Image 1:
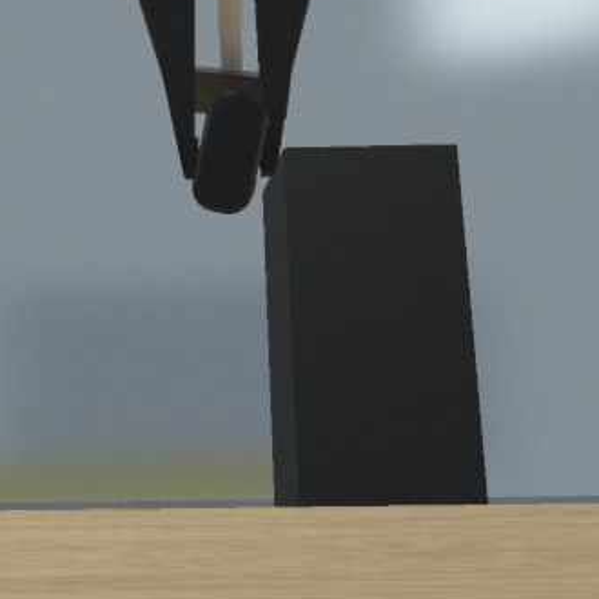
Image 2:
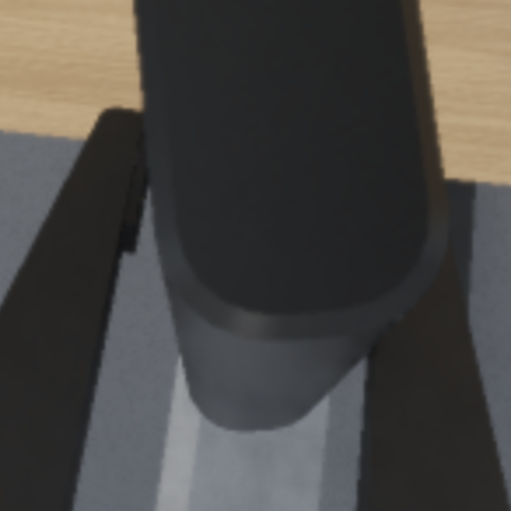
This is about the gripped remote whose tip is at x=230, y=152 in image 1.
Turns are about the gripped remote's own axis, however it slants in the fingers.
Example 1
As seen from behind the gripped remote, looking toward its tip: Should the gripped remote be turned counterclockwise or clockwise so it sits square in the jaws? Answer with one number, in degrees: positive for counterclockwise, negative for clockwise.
-13.5
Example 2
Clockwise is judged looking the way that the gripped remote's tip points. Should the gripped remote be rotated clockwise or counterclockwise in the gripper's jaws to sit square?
clockwise
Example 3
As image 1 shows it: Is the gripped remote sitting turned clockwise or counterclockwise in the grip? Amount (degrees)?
13.5° clockwise
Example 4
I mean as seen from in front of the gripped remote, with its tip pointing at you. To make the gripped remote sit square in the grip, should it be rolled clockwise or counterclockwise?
counterclockwise
